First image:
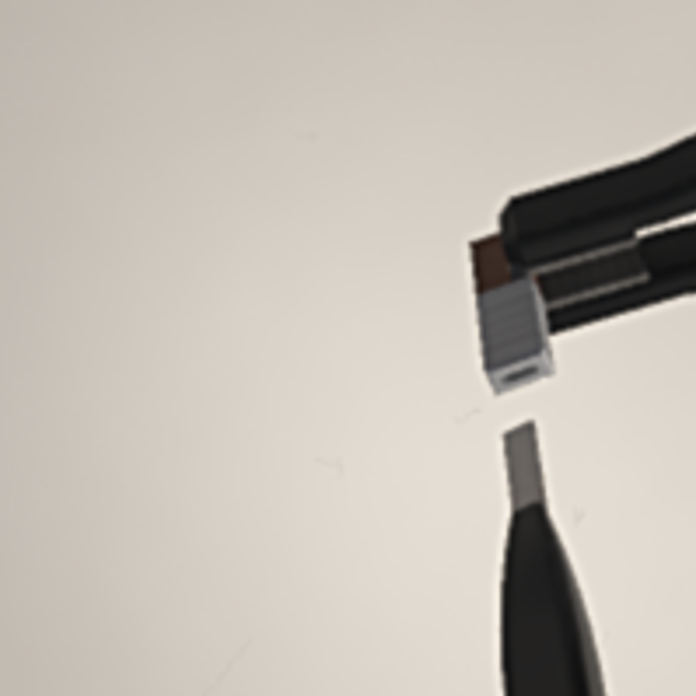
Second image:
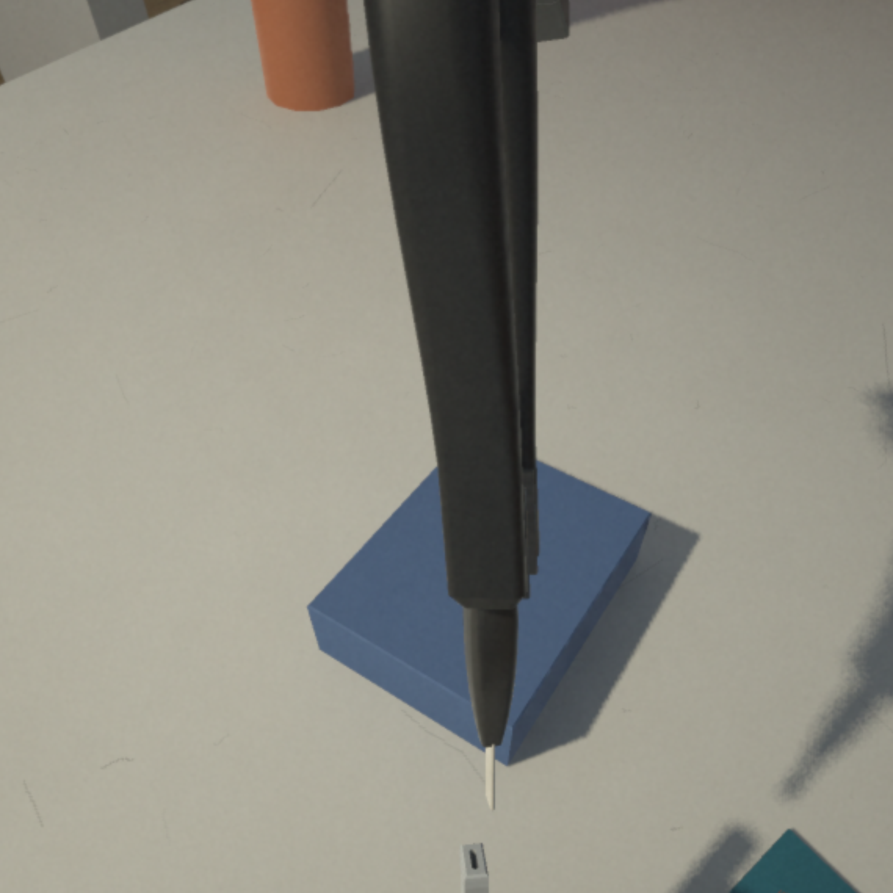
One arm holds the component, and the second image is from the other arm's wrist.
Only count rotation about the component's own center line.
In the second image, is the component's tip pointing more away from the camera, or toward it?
Away

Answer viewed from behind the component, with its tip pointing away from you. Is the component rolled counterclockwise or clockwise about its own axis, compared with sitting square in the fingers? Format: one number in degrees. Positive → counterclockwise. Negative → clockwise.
25
